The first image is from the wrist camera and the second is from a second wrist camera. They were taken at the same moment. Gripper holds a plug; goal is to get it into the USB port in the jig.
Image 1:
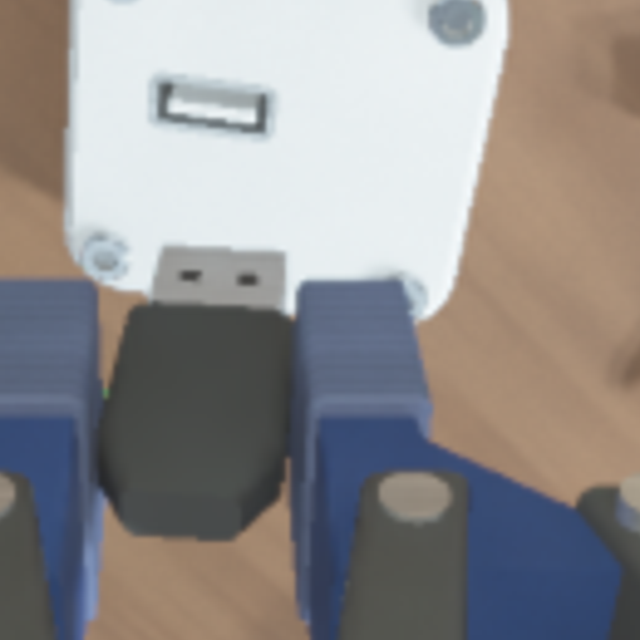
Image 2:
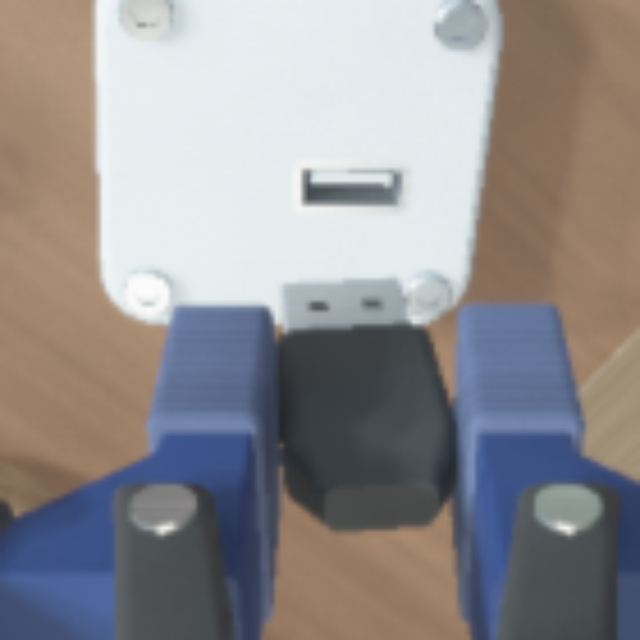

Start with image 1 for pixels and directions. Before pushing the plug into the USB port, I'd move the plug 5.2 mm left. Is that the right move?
Not yet. Roll the plug 5° clockwise, as seen from its tail end. Then make that move, and push it straight in.
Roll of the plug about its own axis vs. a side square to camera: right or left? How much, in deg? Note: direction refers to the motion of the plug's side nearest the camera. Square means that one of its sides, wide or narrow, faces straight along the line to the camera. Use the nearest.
Left, 8°
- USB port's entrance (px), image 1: (212, 107)
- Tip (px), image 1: (224, 266)
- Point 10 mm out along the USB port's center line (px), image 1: (200, 149)
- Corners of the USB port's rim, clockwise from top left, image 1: (158, 80), (269, 95), (264, 134), (155, 119)
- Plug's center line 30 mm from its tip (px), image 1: (189, 465)
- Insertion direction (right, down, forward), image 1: [0.13, -0.61, 0.78]
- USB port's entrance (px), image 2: (351, 187)
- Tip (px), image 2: (339, 298)
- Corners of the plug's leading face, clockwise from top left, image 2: (280, 282), (398, 275), (398, 315), (281, 321)
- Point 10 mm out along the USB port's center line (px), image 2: (362, 222)
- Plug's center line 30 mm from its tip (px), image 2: (373, 464)
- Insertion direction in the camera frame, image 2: [-0.13, -0.56, 0.82]
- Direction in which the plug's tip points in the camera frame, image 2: [-0.11, -0.56, 0.82]
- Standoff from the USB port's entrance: 30.8 mm
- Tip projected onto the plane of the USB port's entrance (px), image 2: (309, 179)
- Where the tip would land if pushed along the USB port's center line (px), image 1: (257, 121)
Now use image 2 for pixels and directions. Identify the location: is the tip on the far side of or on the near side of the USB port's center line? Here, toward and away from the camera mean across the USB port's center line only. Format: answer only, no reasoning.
Near side
